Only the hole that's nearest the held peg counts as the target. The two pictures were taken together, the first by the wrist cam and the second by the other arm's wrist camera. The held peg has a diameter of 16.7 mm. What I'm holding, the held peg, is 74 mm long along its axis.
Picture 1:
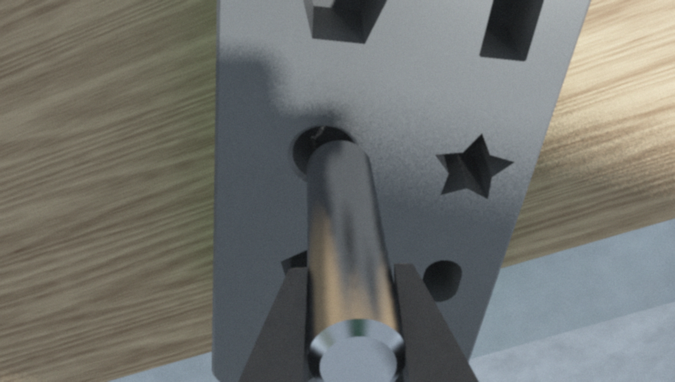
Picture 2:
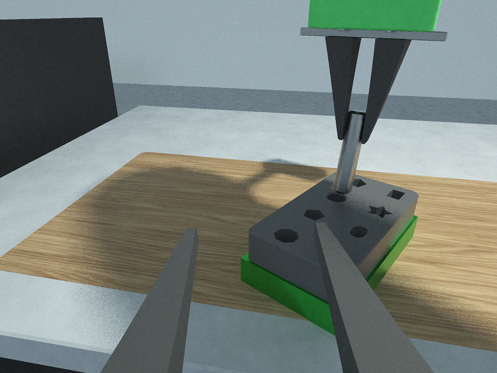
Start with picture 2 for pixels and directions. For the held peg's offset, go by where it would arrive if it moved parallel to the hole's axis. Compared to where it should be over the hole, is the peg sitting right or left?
right
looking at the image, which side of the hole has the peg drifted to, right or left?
right
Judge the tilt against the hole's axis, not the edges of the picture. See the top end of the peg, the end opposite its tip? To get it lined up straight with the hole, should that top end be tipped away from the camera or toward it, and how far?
Toward the camera, 6.3 degrees.
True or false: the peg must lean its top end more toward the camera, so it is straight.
True
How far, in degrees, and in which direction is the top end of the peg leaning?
3.6° to the right
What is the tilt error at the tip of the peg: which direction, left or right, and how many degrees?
Left, 3.6°
